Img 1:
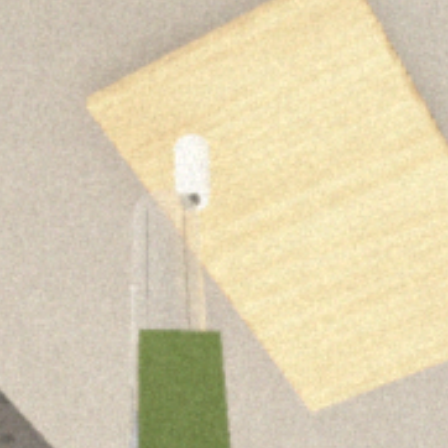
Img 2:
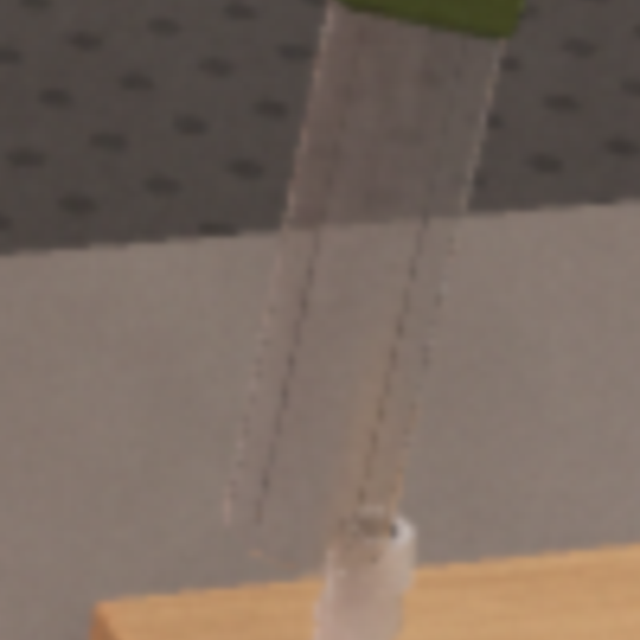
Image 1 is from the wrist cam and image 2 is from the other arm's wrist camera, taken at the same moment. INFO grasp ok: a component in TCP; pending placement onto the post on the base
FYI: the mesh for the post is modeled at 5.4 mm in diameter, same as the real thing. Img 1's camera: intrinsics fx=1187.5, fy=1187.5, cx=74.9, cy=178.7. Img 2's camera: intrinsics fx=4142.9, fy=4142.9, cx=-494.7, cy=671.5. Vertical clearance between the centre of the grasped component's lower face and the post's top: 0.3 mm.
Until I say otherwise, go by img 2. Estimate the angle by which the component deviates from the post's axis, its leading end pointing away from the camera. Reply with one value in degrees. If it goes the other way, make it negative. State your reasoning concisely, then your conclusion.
If it were straight, the component would be seen about 58° from end-on
It's seen about 60° from end-on
Its back end leans 60 - 58 = 2° away from the camera, so its leading end points towards the camera
Final answer: -2
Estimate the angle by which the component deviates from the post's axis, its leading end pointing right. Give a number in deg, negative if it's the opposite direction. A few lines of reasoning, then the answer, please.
Leading end at [304, 531]
30 mm back along its center line: [405, 72]
If it were straight, that would be at [393, 78]
The difference has a component of 10.9 px right
At about 18.4 px/mm, that's 10.9 / 18.4 = 0.6 mm
Its back end leans asin(0.6 / 30) = 1° that way, so its leading end points left
Final answer: -1
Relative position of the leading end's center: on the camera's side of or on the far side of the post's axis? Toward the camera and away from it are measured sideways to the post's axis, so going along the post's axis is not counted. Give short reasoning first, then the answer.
Img 2: leading end at [304, 531], post at [376, 528]
Img 1: leading end at [165, 214], post at [193, 200]
Let g be the gap along the axis, d the offset away from img 2's camera, and s the offset to the right in img 2
s ≈ -4.1 mm
In img 2 it looks -1.0 mm out along the axis: 0.85 g + 0.53 d + 0.01 s = -1.0
In img 1 it looks 2.1 mm out along the axis: 0.58 g - 0.81 d + 0.01 s = 2.1
Solving: g = 0.4 mm, d = -2.4 mm
Final answer: camera's side
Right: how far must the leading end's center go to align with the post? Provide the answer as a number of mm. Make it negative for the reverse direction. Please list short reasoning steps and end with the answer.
Leading end at [304, 531], post at [376, 528]
Gap along the axis ≈ 0.3 mm
Pushed straight on, it lands at [303, 536]
Its miss has a component of 70.2 px left
Scale that way ≈ 17.09 px/mm
Offset = 70.2 / 17.09 = 4.1 mm
Final answer: 4.1
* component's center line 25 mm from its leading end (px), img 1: [168, 322]
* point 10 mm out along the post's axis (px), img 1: [194, 241]
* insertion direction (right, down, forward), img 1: [0.07, -0.57, 0.82]
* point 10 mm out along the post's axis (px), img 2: [406, 385]
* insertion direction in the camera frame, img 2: [-0.05, 0.81, 0.58]
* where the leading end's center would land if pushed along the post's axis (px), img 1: [165, 213]
